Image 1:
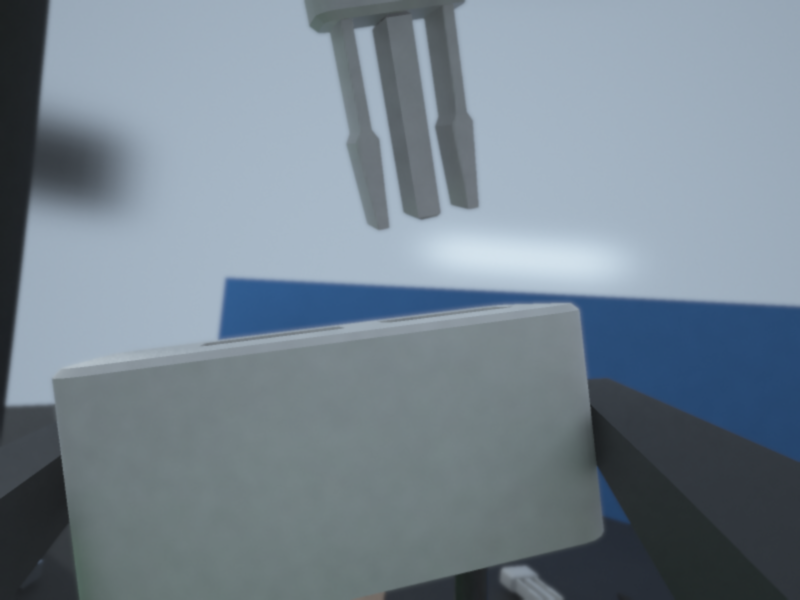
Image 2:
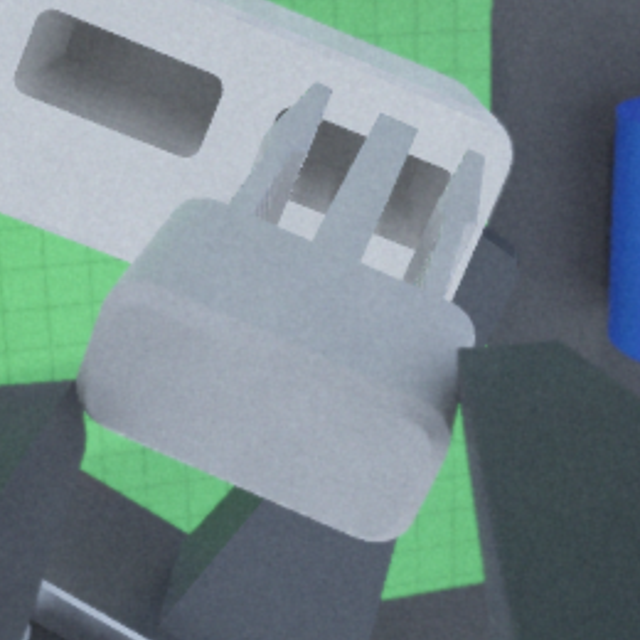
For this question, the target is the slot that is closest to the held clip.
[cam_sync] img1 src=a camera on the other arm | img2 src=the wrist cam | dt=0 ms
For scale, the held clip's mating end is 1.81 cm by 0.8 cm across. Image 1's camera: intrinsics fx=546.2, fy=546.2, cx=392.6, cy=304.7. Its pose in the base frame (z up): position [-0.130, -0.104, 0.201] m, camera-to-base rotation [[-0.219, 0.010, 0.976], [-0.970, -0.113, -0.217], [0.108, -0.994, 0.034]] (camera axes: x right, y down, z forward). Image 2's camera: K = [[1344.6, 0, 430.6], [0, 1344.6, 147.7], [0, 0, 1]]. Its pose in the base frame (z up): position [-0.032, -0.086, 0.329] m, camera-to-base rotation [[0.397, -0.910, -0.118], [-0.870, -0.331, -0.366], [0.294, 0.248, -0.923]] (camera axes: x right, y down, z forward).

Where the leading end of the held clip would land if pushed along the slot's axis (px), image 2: [375, 130]
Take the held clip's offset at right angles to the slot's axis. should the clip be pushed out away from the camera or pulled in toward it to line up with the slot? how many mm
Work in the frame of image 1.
pulled in toward the camera, 5.1 mm
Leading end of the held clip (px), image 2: [383, 157]
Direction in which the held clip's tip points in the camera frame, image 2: [0.15, -0.36, 0.92]
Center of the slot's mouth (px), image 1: [443, 314]
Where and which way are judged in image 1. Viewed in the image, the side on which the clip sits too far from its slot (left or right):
Left
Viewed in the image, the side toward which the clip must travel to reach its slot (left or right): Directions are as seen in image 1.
Right
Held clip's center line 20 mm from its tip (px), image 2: [335, 257]
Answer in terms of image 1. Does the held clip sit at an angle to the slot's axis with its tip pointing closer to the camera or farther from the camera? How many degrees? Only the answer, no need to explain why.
18° farther
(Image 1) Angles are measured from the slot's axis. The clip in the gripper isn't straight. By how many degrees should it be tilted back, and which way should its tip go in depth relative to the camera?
18°, tip toward the camera
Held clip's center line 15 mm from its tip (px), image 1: [405, 116]
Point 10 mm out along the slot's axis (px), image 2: [357, 199]
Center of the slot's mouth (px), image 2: [354, 179]
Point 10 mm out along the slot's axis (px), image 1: [436, 246]
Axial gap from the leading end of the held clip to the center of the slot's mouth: 15.5 mm
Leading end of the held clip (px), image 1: [421, 215]
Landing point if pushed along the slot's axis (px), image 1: [433, 314]
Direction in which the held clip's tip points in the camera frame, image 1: [0.17, 0.93, 0.32]
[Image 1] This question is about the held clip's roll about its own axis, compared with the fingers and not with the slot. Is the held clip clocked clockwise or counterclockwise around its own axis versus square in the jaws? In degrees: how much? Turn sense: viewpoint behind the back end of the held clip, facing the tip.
26° clockwise
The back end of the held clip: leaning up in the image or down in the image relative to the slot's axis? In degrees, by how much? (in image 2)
12° down
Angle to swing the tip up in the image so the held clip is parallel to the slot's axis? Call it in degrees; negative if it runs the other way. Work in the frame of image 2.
-12
